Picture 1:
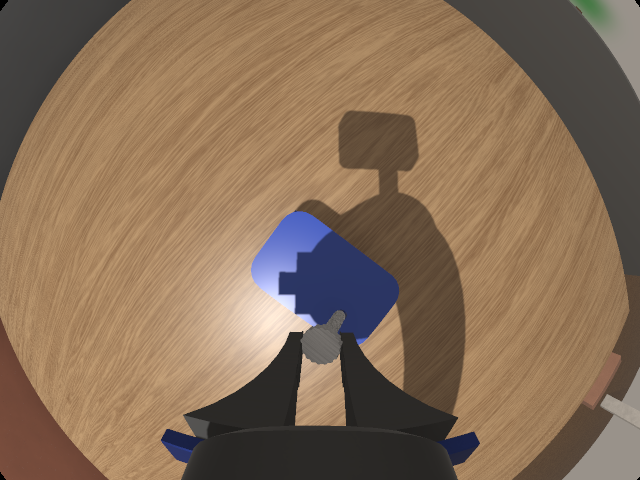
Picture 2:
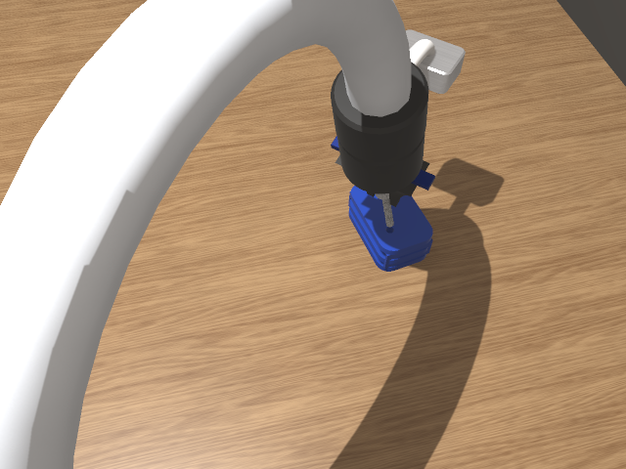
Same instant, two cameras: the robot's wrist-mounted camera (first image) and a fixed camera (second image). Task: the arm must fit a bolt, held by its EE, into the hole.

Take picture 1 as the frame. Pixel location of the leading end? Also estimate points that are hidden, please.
(339, 315)
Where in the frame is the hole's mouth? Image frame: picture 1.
(340, 315)
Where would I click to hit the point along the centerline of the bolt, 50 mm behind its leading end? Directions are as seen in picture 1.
(320, 346)
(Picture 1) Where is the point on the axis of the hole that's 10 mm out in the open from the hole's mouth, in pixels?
(342, 319)
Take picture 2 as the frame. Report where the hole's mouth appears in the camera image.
(389, 229)
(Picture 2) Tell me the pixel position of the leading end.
(390, 224)
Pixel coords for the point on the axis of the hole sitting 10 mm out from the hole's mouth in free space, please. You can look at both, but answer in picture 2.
(391, 224)
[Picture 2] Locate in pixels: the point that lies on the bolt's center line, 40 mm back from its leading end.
(385, 196)
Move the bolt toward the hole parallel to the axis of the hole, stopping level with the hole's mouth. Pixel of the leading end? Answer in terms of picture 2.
(389, 228)
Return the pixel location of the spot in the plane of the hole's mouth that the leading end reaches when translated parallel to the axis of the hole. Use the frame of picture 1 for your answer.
(338, 313)
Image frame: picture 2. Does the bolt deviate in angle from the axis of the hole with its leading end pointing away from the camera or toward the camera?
toward
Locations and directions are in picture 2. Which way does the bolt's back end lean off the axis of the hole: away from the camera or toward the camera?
away
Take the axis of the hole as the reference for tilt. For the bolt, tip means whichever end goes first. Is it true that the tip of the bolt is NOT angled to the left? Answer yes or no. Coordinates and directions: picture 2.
yes
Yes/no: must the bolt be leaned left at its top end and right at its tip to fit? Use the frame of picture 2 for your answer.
no
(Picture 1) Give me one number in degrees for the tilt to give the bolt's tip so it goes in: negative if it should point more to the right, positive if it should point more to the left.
+14.2°
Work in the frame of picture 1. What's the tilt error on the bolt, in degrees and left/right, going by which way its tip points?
14.2° right
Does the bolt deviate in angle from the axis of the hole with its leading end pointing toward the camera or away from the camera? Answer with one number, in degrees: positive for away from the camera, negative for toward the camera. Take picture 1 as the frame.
4.2
